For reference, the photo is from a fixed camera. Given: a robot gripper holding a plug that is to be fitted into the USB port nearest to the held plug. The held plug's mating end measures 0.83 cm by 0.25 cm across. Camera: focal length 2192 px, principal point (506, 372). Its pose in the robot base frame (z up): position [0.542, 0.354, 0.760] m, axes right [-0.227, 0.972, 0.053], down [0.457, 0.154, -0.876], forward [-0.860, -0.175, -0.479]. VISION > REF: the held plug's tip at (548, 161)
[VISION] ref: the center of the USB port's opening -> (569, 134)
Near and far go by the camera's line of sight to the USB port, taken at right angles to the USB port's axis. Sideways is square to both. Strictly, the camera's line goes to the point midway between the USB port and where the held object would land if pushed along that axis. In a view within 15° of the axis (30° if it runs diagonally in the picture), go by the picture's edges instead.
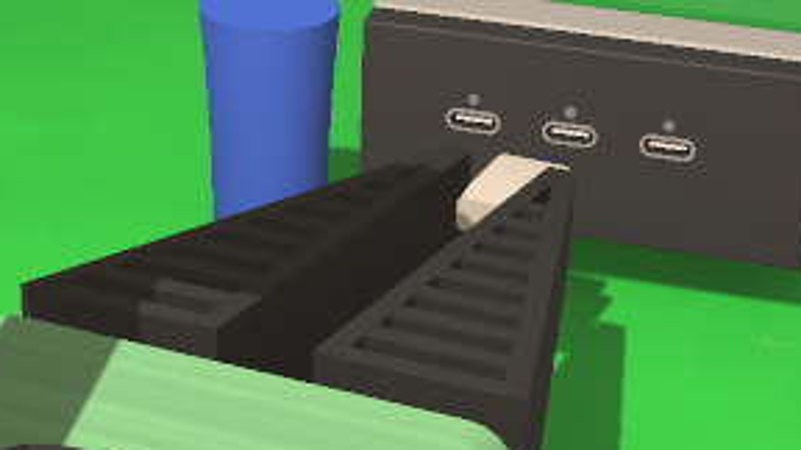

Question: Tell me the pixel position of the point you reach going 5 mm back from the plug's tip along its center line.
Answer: (538, 171)
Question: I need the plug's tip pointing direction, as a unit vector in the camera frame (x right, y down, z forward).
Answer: [0.35, -0.43, 0.83]
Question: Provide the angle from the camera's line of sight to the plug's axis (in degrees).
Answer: 29°
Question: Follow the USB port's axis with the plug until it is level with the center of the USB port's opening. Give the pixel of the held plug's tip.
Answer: (566, 128)
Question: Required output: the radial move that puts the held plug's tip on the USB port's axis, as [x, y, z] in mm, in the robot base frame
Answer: [0.0, 0.5, -1.0]
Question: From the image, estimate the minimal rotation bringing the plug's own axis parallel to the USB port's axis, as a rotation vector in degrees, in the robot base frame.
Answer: [0, 0, 8]
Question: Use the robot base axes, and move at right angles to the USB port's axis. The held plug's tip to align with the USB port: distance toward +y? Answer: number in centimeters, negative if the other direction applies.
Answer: 0.05
